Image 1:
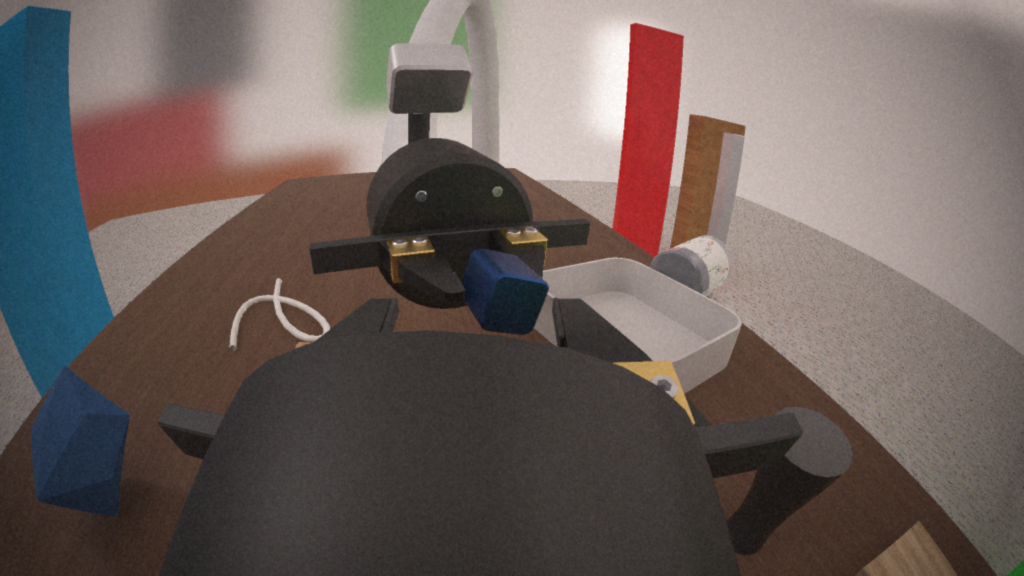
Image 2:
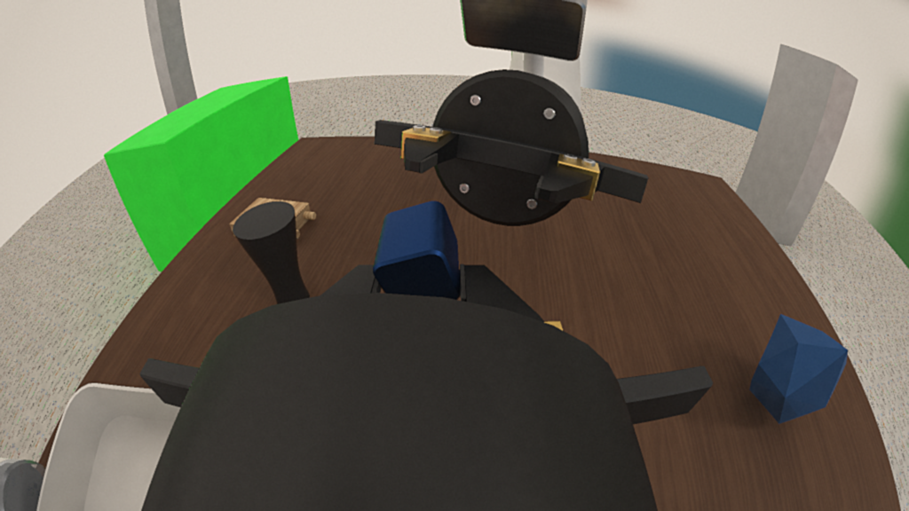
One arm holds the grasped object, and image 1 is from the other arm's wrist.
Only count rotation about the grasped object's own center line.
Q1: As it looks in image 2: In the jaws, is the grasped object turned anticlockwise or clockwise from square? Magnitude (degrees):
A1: 17° anticlockwise
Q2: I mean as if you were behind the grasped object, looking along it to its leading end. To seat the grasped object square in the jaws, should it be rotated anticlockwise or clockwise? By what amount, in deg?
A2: 17° clockwise
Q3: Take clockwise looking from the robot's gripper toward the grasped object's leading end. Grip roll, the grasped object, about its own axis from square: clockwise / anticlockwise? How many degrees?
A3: 17° anticlockwise
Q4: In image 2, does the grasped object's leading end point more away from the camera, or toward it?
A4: Away
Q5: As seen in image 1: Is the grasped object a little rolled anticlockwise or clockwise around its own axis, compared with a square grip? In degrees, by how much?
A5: 17° clockwise
